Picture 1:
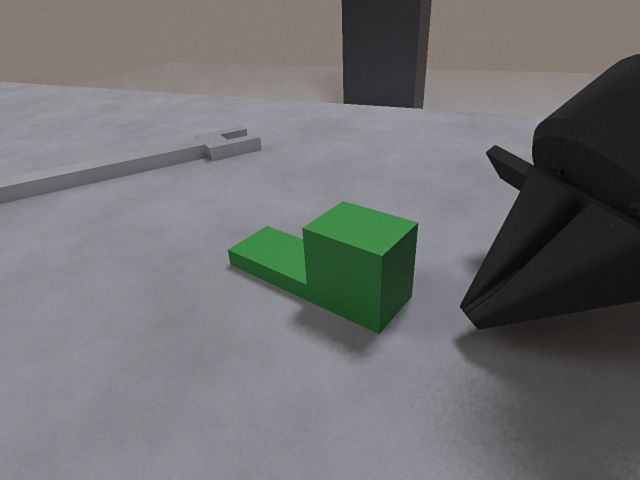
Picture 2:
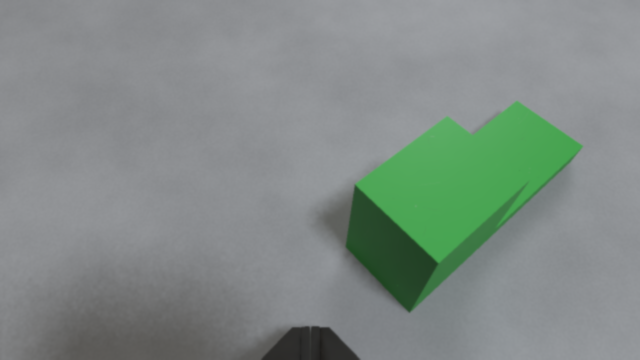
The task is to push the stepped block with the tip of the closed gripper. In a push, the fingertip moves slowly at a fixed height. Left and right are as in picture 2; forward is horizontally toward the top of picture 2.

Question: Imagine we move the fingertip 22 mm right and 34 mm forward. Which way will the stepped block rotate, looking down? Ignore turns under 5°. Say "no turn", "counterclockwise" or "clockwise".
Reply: clockwise
